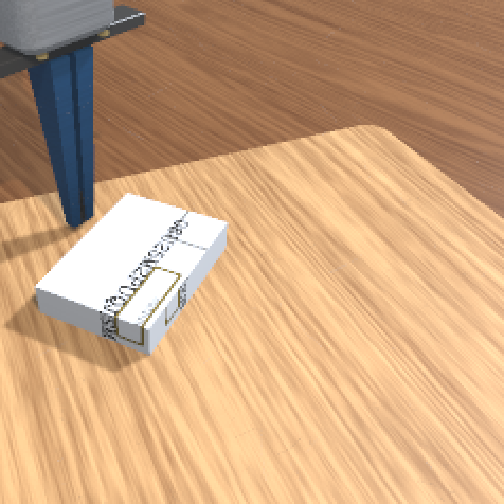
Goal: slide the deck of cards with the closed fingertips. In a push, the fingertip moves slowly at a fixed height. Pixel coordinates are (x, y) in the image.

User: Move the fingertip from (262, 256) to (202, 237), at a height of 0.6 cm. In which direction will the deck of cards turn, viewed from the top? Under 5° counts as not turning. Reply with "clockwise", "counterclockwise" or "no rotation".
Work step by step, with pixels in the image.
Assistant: In the image, it goes mostly left.
The center of mass is at (137, 265).
The push's line passes above the center of mass.
Pushing left, above the center of mass, turns it counterclockwise.
Answer: counterclockwise
